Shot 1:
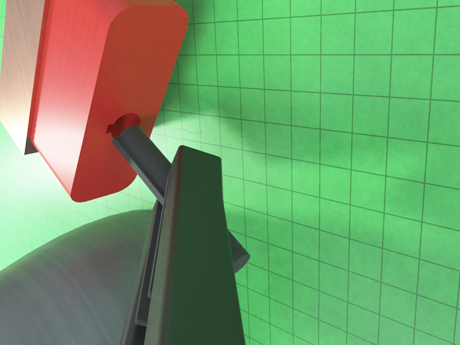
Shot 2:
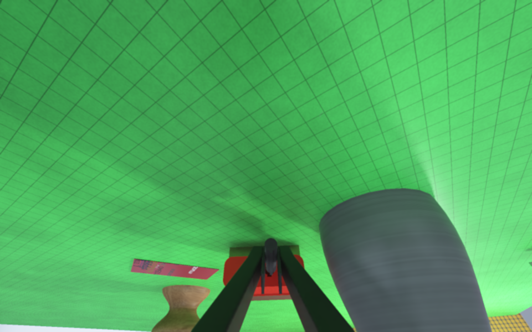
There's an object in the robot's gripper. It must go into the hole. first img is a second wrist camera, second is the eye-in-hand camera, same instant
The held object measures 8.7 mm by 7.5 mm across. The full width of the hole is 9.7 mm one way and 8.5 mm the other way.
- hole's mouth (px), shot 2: (269, 268)
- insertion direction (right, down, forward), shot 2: [0.02, 0.66, 0.75]
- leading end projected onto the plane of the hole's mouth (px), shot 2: (271, 268)
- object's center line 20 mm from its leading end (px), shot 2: (271, 258)
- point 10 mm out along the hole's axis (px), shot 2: (269, 264)
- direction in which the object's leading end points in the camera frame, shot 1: [-0.62, -0.67, 0.42]
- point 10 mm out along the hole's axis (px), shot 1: (147, 151)
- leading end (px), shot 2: (271, 267)
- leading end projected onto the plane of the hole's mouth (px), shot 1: (124, 131)
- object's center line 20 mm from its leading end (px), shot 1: (173, 189)
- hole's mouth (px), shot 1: (125, 126)
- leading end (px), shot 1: (129, 136)

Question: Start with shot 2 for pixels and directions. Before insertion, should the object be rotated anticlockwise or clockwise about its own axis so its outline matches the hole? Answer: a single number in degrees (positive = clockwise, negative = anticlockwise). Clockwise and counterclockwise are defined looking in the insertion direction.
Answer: -2

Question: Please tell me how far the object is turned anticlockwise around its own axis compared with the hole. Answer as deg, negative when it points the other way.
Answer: -2
